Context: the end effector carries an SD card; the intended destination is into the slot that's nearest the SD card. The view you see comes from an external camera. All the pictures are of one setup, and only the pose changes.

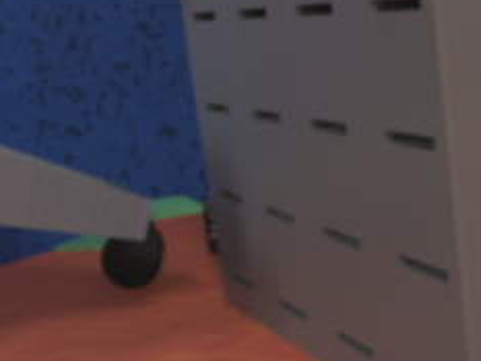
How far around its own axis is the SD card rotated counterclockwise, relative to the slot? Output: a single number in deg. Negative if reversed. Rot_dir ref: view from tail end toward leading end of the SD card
0

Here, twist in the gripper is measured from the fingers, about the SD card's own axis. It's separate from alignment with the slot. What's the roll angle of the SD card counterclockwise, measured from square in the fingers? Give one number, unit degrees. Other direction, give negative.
0
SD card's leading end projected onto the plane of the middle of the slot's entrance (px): x=230, y=197
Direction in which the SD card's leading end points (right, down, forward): [0.92, -0.21, 0.33]

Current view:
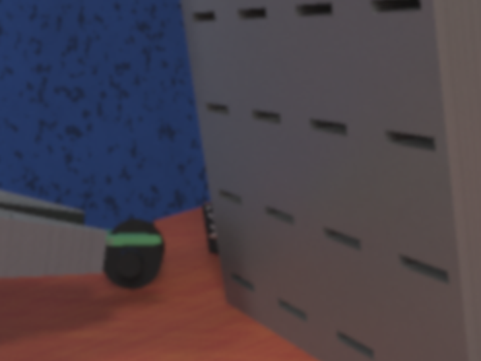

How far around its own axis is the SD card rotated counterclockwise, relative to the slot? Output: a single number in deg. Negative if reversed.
6

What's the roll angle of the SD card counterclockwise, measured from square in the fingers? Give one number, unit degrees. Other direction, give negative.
9
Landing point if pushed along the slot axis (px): x=234, y=224
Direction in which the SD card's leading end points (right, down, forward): [0.93, -0.08, 0.37]

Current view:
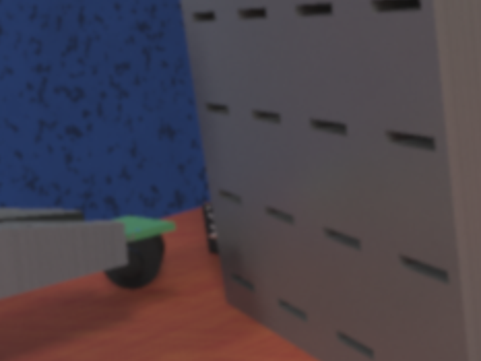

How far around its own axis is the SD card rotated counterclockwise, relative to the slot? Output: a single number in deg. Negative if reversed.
-1

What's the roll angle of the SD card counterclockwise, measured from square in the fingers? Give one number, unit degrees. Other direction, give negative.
-1
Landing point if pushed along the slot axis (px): x=231, y=209
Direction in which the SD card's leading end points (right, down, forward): [0.74, -0.30, 0.60]

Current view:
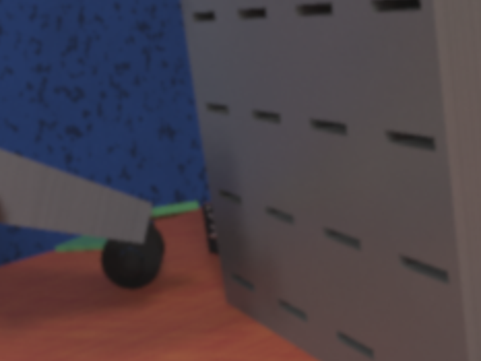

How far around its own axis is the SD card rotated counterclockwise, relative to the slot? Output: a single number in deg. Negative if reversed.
11

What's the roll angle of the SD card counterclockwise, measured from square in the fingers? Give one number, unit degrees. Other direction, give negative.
10
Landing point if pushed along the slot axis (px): x=228, y=202
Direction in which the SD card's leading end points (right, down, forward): [0.89, -0.21, 0.40]

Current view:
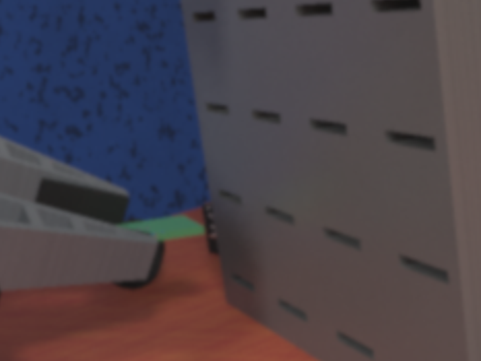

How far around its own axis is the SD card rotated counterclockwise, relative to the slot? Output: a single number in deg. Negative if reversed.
-1

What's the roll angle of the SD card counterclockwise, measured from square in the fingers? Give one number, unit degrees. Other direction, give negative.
17
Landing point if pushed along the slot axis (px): x=232, y=217
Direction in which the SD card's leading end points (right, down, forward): [0.93, -0.19, 0.33]
